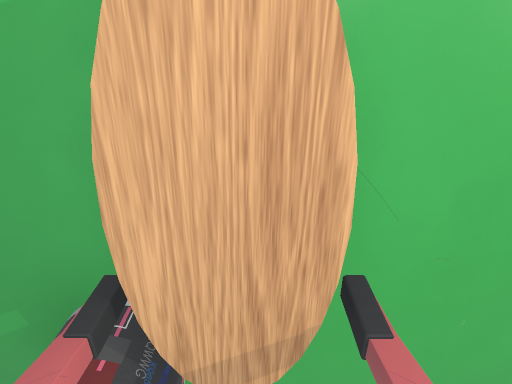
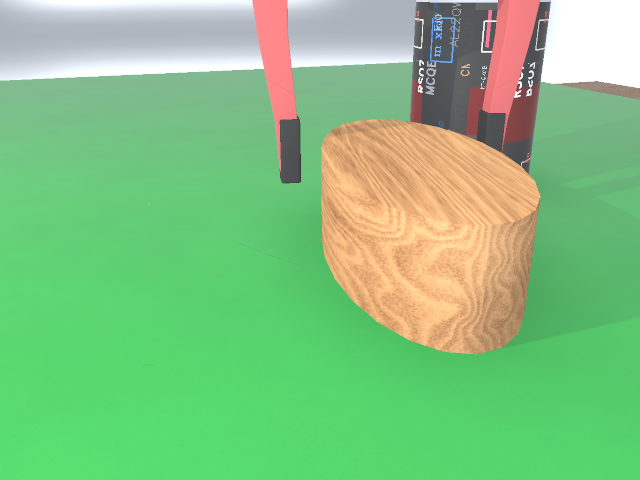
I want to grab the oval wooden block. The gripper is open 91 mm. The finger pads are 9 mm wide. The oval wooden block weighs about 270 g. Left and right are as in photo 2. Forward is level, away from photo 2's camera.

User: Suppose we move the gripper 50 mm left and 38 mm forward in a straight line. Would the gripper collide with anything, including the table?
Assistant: Yes
